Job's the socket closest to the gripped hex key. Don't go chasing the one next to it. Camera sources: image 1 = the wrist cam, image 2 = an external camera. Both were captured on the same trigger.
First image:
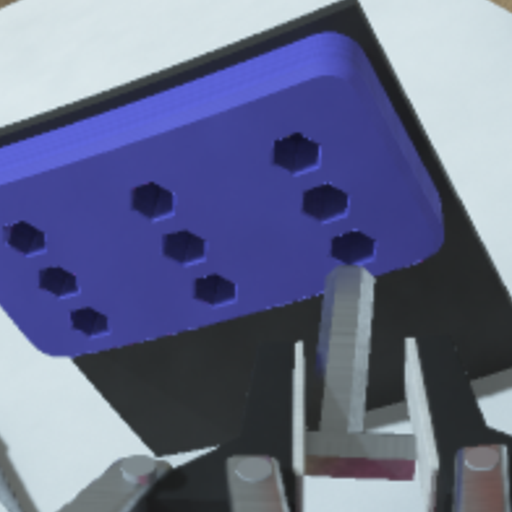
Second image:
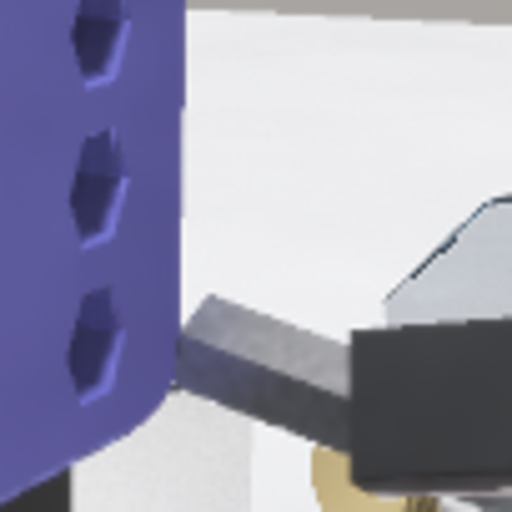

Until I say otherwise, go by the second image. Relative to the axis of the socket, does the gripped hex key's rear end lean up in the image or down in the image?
Down

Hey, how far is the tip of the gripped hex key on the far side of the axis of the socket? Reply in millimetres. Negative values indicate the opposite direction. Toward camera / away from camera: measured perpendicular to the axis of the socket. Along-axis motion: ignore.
-0.2

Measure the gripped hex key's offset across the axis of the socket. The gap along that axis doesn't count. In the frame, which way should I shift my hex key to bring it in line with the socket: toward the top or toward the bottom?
bottom

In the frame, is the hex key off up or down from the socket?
up

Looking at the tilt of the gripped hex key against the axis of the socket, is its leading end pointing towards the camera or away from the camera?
Away

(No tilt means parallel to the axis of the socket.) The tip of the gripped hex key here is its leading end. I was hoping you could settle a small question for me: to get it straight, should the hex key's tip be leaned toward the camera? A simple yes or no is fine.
Yes

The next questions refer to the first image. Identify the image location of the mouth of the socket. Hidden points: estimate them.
[352, 249]

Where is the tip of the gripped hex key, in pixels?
[350, 275]

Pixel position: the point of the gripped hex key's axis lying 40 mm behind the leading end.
[329, 476]

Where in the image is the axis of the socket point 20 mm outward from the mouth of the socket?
[351, 324]

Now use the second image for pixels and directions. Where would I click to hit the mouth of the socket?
[96, 345]

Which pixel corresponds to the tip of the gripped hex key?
[199, 343]

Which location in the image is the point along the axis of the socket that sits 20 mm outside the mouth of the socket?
[339, 379]

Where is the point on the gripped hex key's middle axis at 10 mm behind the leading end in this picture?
[311, 386]

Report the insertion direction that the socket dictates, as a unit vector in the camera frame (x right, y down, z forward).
[-0.87, -0.11, 0.48]

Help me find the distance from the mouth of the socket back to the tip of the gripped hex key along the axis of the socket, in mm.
8.6 mm

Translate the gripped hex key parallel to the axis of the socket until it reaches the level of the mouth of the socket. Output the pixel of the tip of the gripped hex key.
[97, 329]

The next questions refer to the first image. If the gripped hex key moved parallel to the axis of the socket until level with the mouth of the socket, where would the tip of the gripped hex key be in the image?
[350, 244]
